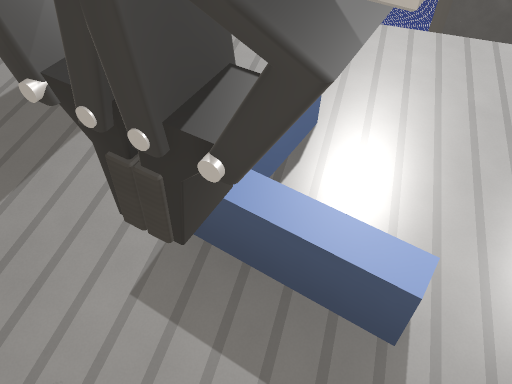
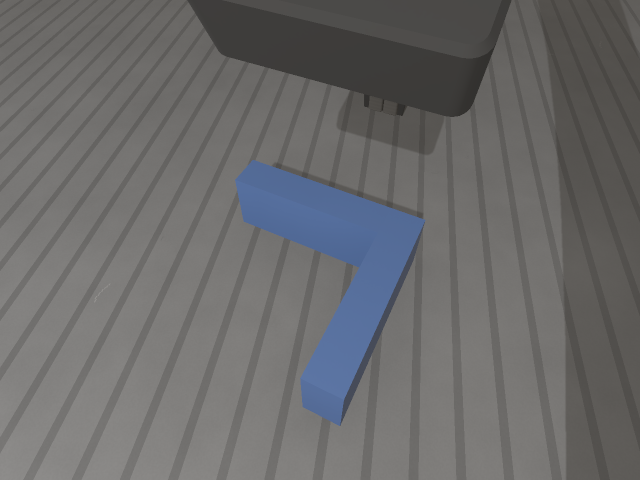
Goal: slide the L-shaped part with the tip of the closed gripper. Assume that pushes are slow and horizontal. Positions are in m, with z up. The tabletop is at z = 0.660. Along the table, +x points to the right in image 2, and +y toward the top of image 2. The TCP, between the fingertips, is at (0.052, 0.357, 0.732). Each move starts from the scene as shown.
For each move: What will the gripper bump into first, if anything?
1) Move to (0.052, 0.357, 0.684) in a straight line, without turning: Nothing
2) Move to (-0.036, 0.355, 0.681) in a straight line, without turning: The L-shaped part
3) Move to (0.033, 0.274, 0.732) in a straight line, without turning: Nothing
